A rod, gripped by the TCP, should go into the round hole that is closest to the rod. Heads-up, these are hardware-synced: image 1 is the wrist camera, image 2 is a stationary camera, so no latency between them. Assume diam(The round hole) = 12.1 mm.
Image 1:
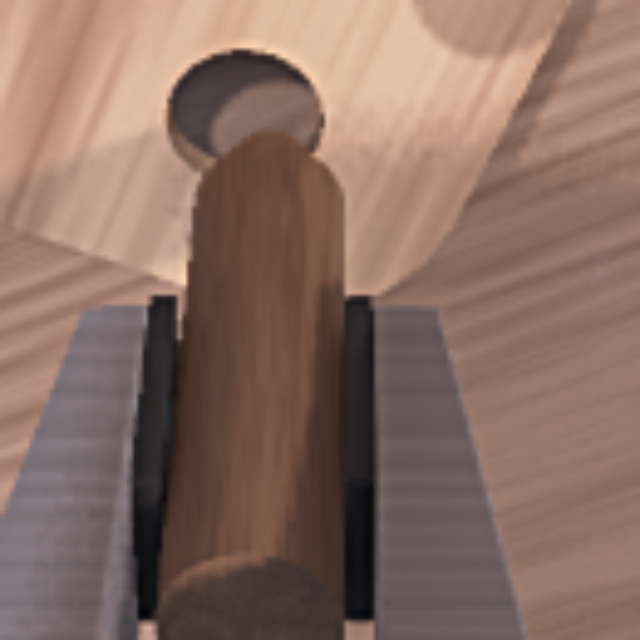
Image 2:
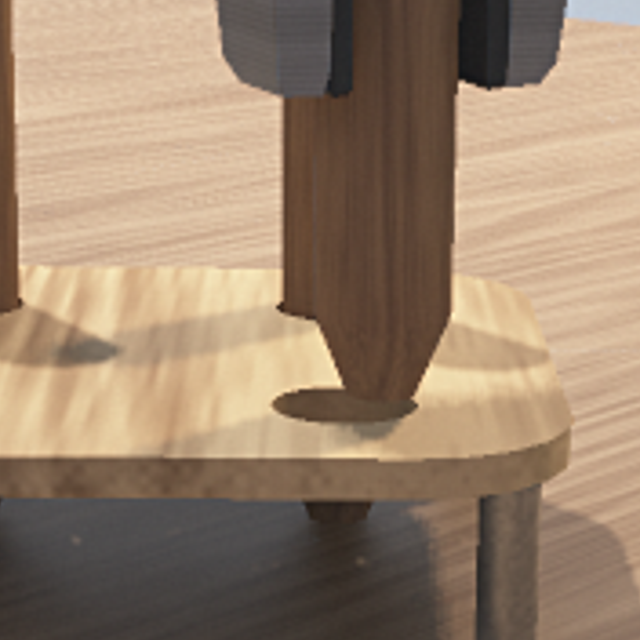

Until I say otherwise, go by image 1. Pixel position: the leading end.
(271, 161)
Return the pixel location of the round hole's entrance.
(244, 119)
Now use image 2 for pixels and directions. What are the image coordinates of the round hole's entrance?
(344, 404)
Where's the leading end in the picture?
(380, 393)
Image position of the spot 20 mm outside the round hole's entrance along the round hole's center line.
(347, 163)
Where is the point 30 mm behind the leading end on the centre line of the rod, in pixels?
(386, 21)
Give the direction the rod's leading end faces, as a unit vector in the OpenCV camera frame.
[-0.02, 0.96, 0.29]
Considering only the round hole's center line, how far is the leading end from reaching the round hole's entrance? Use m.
0.001 m
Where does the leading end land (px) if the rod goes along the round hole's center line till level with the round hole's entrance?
(380, 410)
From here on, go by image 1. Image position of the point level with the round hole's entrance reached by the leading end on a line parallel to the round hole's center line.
(272, 151)
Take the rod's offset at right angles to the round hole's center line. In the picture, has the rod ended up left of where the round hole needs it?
No
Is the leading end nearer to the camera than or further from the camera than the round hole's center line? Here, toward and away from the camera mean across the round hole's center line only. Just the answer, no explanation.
Further
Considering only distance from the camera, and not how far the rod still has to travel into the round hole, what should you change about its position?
Move it closer to the camera
